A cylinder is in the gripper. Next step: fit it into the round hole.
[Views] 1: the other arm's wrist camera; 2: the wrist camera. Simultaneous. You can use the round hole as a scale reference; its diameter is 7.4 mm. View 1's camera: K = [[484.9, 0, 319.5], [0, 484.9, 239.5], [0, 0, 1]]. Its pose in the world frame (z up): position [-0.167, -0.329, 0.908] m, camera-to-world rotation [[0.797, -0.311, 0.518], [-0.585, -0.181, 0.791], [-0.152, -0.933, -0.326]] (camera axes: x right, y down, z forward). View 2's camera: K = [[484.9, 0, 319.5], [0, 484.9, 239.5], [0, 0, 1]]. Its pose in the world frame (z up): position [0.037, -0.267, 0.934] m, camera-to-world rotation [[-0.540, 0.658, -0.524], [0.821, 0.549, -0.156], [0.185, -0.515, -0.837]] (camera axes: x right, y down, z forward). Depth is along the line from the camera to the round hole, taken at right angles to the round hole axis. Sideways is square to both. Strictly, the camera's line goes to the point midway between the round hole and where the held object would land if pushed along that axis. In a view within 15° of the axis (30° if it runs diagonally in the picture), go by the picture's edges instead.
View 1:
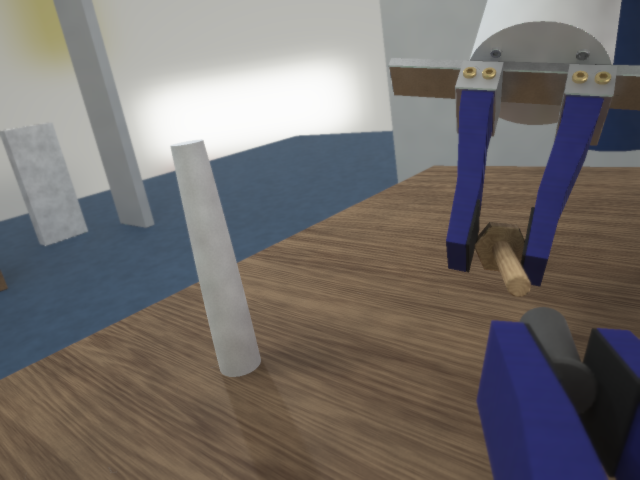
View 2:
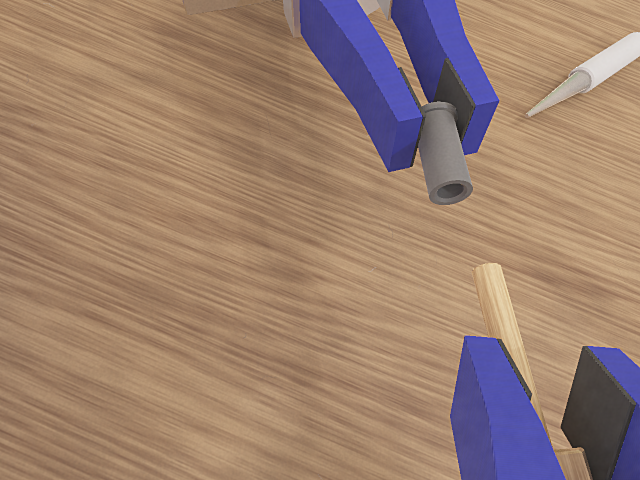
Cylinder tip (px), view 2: (485, 267)
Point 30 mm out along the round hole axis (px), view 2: (475, 293)
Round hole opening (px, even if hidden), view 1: (542, 327)
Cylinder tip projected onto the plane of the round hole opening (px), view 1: (526, 323)
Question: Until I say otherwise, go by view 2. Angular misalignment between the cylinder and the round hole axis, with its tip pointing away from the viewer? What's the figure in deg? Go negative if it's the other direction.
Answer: -6
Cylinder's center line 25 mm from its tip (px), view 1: (507, 263)
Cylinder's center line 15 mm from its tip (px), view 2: (501, 325)
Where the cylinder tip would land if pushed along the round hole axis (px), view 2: (465, 191)
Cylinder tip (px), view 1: (518, 286)
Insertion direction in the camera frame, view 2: [-0.07, -0.87, 0.49]
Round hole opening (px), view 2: (450, 193)
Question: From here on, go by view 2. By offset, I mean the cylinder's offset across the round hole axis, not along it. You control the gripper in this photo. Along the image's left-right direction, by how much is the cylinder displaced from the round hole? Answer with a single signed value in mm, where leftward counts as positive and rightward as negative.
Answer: -3.9 mm
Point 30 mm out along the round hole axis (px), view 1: (530, 280)
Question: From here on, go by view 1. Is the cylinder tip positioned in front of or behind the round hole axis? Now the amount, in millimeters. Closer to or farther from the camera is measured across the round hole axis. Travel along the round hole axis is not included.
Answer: In front, 1.9 mm
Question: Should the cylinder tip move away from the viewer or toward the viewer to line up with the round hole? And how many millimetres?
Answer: Away, 1.9 mm
